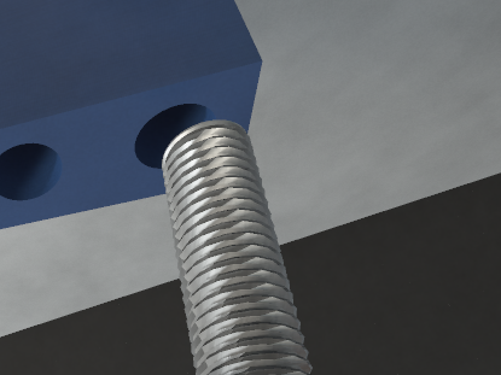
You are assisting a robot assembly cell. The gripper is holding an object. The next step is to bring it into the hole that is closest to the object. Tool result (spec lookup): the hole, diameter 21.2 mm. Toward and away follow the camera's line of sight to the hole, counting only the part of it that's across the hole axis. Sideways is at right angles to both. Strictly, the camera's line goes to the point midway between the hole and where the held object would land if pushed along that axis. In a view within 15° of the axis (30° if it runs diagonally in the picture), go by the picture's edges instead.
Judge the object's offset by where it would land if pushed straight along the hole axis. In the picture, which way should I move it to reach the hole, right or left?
left
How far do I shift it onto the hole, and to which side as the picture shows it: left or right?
5 mm to the left
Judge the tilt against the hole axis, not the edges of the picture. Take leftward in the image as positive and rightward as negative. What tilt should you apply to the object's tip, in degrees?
4°
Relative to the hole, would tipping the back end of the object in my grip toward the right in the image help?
Yes
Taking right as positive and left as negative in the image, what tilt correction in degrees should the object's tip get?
-4°
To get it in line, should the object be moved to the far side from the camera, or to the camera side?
To the far side from the camera, 9 mm.
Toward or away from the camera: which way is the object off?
Toward the camera
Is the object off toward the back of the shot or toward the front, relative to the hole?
Toward the front
